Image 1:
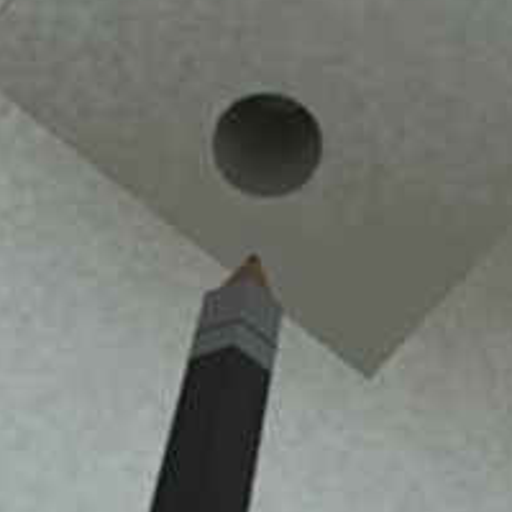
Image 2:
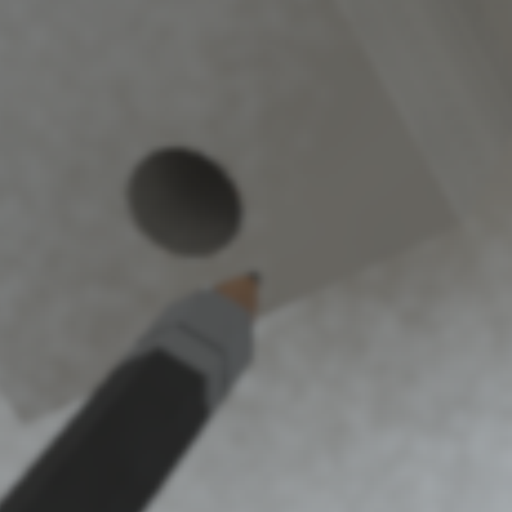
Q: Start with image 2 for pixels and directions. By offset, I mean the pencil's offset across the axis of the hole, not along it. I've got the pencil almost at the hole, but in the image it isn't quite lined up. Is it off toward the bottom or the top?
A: bottom
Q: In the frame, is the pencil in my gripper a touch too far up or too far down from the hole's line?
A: down
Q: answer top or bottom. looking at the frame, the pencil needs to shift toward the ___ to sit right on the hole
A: top
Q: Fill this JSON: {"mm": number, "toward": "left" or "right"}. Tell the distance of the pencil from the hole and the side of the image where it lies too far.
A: {"mm": 7.3, "toward": "right"}
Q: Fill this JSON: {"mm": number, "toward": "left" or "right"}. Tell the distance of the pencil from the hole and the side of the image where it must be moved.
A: {"mm": 7.3, "toward": "left"}
